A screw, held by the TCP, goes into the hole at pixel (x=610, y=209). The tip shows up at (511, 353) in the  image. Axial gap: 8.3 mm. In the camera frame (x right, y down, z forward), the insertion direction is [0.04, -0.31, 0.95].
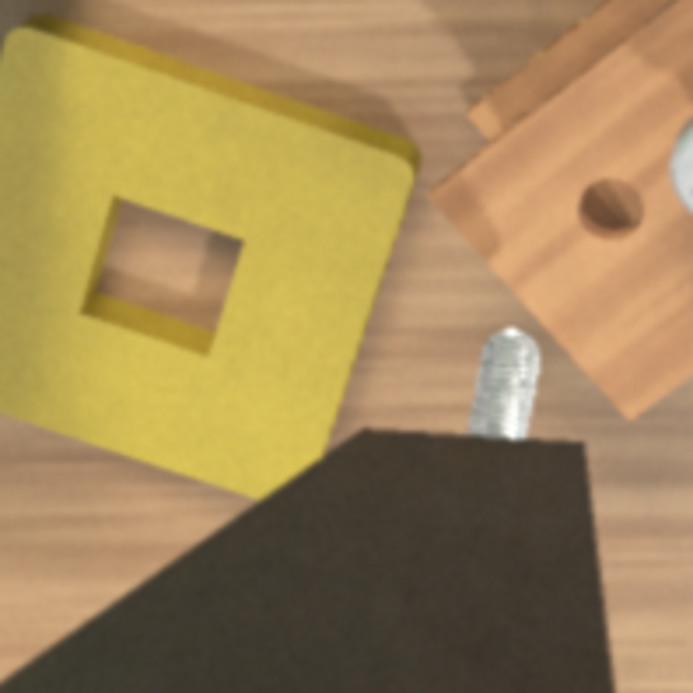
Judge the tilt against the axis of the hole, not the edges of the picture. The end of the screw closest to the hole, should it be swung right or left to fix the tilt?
It should be swung right.
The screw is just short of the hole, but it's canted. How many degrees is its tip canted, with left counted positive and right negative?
+3°
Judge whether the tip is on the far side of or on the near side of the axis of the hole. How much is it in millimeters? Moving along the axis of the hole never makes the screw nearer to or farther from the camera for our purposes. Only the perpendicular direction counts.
Far side, 12.4 mm
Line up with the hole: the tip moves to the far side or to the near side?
Near side
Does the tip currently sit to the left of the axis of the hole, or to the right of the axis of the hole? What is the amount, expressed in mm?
Left, 5.4 mm
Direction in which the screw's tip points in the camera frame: [-0.01, -0.34, 0.94]
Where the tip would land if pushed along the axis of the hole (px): (522, 314)
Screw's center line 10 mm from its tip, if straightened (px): (495, 404)
